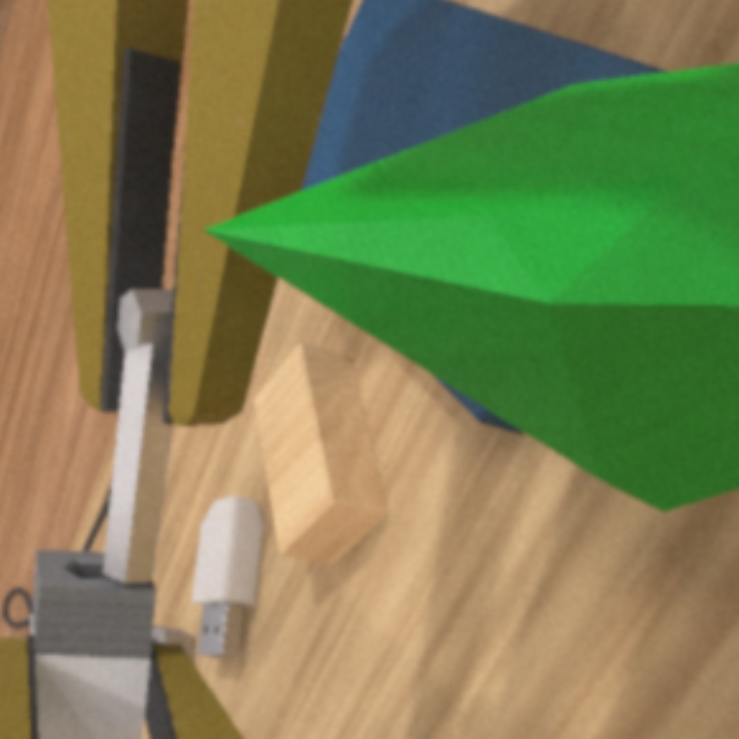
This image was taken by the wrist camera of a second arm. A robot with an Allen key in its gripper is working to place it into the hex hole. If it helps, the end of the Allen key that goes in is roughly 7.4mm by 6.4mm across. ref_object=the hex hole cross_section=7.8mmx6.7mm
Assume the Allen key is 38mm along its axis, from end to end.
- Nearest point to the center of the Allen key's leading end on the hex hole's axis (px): (94, 562)
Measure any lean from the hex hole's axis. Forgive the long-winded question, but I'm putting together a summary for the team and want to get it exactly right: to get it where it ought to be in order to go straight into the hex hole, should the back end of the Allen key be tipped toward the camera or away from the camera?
Away
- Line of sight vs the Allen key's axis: 62°
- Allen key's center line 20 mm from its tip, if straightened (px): (142, 425)
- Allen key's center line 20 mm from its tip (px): (145, 431)
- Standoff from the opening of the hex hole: 0.9 mm
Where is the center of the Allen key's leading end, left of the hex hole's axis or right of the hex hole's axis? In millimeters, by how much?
4.7 mm right
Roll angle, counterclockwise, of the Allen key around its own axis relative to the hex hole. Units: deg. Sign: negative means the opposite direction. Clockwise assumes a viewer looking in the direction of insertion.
+15
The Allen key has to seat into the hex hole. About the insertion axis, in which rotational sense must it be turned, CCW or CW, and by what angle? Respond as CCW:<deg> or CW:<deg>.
CW:15
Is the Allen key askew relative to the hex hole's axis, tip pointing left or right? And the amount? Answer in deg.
1° left
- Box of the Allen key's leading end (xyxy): [106, 562, 150, 584]
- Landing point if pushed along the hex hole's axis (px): (128, 579)
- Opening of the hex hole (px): (94, 569)
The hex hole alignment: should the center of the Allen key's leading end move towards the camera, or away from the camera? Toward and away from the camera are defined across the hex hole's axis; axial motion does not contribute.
Away
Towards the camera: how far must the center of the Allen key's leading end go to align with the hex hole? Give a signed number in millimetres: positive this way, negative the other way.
-3.0
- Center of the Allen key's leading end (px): (128, 573)
